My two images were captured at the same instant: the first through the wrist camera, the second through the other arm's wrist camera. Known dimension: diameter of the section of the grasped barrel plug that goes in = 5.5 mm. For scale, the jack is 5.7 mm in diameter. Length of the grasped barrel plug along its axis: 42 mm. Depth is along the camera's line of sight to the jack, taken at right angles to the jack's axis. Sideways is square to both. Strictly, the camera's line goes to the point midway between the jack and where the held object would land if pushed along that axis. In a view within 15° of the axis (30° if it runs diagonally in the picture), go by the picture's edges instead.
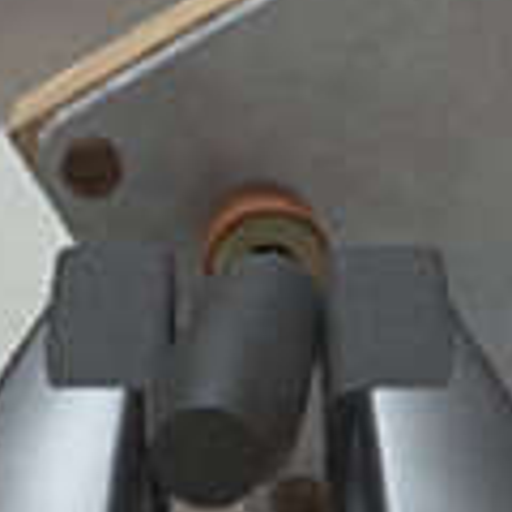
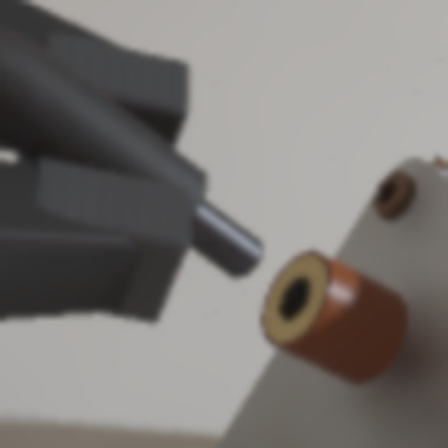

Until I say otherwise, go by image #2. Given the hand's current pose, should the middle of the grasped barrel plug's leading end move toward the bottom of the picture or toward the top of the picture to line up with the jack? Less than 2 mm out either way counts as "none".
none
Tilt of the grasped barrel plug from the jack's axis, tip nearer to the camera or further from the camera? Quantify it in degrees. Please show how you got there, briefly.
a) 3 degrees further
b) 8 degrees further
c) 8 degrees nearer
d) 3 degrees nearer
If it were straight, the grasped barrel plug would be seen about 58° from end-on
It's seen about 66° from end-on
Its back end leans 66 - 58 = 8° further from the camera, so its tip points nearer to the camera
Answer: c
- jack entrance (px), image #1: (269, 273)
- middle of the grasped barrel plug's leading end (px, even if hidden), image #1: (275, 281)
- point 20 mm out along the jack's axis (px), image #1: (294, 344)
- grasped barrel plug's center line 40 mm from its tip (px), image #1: (211, 445)
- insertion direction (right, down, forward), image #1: [-0.08, -0.31, 0.95]
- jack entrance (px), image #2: (295, 298)
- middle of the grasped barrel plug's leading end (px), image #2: (251, 263)
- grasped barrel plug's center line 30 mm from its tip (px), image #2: (43, 110)
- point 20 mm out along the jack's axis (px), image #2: (158, 230)
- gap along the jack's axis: 7.9 mm
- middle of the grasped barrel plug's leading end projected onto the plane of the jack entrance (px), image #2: (304, 289)
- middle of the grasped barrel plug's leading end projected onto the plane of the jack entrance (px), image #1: (267, 256)
